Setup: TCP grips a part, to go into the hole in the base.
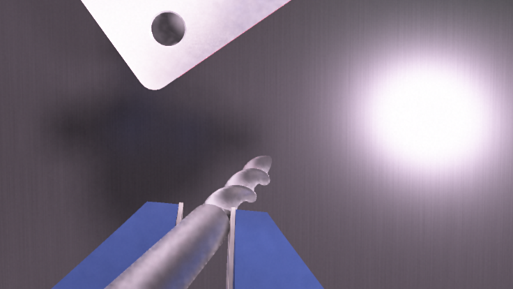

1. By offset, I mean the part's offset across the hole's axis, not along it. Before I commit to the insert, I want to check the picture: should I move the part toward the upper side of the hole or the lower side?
Move it toward the upper side in the picture.
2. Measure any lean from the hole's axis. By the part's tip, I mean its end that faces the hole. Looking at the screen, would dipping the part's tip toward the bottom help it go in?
No
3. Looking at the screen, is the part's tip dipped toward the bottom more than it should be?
Yes
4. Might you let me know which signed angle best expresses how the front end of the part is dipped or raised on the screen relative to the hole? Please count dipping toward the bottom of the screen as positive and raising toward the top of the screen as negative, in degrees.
+9°
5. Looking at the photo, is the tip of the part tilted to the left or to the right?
To the right.
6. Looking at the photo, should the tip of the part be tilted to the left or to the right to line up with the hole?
To the left.
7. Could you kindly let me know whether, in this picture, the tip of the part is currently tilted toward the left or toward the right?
The tip is tilted toward the right.
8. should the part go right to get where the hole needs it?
no
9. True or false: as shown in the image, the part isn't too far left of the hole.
True
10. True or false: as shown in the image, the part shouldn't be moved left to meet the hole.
False
